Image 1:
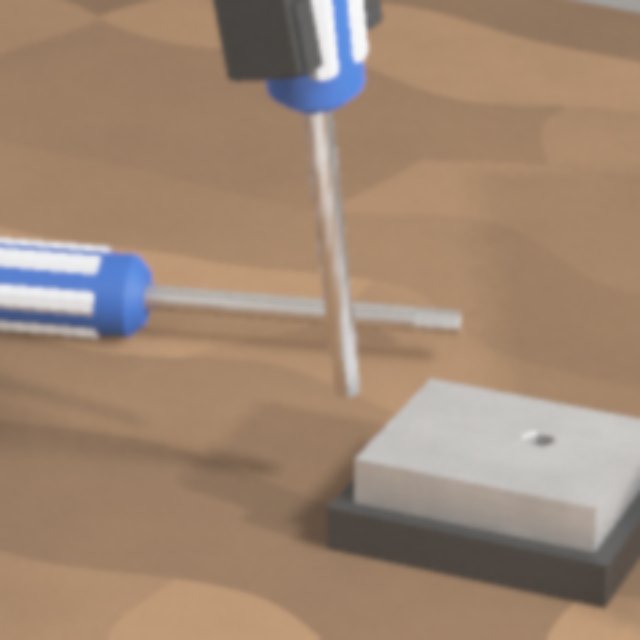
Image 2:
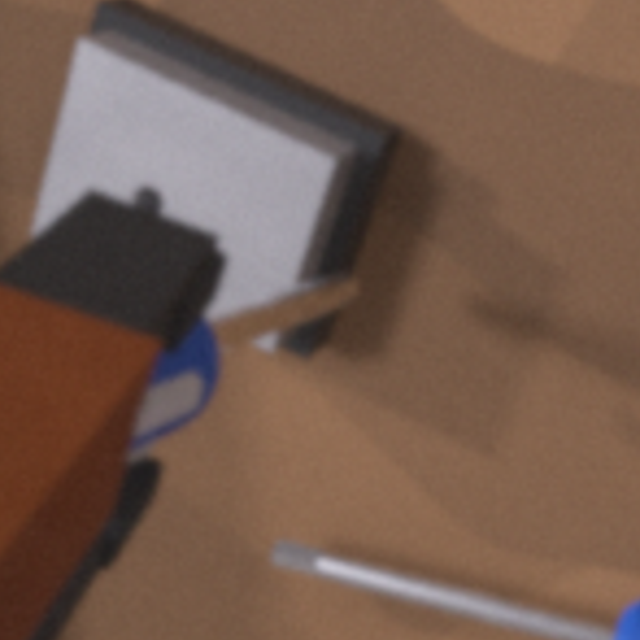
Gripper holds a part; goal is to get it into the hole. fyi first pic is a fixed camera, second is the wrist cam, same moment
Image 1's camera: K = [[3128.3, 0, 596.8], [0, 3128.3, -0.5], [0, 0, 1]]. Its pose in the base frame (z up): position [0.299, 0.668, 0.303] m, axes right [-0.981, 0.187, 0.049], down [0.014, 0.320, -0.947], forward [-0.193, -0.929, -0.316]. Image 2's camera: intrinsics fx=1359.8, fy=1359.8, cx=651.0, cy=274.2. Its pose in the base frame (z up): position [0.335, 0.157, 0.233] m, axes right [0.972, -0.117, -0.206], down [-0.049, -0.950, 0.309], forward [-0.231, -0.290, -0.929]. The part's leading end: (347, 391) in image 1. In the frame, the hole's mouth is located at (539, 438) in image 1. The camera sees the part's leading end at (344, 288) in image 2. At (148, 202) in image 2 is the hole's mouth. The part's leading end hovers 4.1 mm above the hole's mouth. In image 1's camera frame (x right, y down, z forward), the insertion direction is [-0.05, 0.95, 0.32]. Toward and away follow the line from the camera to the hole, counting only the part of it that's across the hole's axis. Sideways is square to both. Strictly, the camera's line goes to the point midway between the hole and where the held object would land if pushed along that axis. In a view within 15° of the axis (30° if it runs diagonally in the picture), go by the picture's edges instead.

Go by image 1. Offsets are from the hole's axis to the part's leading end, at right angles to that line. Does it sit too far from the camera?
Yes.

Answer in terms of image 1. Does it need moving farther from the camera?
No.

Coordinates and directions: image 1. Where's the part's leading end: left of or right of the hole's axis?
Left

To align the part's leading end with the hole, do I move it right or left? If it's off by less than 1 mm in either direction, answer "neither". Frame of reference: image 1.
Right

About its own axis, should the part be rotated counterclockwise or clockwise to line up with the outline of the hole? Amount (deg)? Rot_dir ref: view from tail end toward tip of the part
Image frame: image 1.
Can't tell exactly from this view: somewhere between 9 degrees clockwise and 25 degrees counterclockwise. A closer look or another angle would help.

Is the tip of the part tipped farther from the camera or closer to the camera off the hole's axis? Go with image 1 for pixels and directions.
Farther
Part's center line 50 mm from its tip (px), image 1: (326, 188)
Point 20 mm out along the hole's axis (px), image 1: (543, 348)
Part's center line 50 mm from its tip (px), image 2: (228, 329)
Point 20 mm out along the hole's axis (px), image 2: (82, 233)
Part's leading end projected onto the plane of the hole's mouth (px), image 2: (354, 280)
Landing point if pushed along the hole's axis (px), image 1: (346, 409)
